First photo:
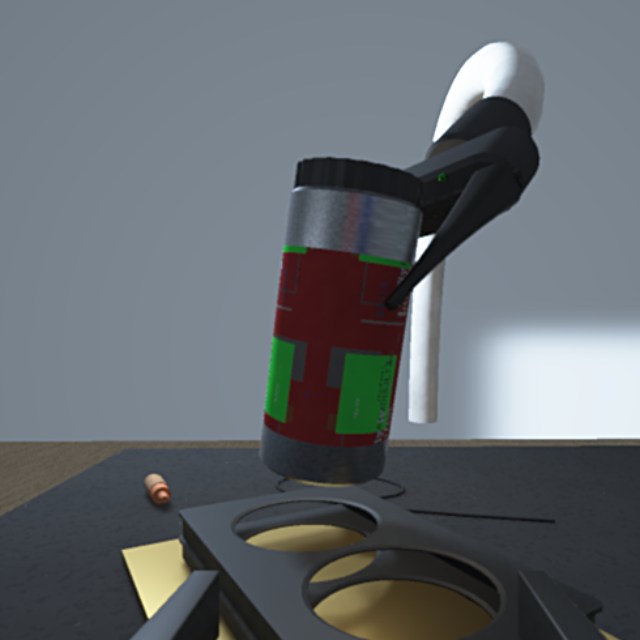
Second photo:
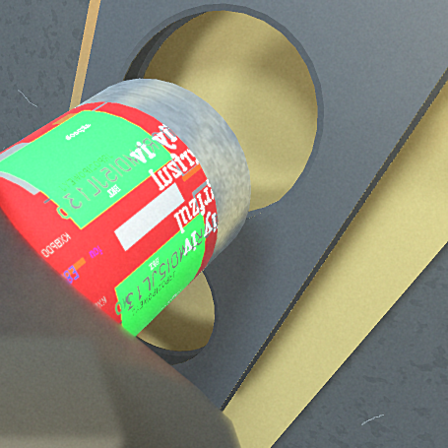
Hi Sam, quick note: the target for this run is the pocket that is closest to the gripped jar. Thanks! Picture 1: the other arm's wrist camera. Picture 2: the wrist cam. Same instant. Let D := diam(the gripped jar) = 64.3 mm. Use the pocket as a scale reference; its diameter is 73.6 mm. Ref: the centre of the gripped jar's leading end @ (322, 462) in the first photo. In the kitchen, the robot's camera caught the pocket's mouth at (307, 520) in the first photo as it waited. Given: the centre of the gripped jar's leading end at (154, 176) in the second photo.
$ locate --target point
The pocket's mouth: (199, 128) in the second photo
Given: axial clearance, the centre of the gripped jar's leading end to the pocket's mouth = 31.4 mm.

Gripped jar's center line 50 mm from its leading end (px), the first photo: (334, 367)
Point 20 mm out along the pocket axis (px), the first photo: (307, 482)
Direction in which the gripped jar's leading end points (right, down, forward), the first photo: [-0.14, 0.98, 0.13]
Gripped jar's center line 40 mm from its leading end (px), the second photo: (75, 236)
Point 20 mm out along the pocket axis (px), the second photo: (168, 142)
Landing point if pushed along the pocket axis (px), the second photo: (204, 151)
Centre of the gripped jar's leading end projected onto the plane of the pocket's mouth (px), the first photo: (321, 522)

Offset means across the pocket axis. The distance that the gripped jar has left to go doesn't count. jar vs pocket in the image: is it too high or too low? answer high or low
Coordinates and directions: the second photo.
low

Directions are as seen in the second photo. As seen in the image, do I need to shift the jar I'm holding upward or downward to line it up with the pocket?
upward

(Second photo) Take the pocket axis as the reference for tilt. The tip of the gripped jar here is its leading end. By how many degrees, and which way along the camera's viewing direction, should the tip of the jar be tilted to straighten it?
5° away from the camera

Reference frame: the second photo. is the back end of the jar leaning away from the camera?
yes

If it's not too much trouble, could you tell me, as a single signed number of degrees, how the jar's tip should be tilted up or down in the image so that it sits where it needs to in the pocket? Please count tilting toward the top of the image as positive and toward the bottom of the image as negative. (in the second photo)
-8°

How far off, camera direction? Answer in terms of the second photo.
1.6 mm too far from the camera.

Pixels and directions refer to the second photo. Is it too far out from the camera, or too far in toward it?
Too far out from the camera, 1.6 mm.
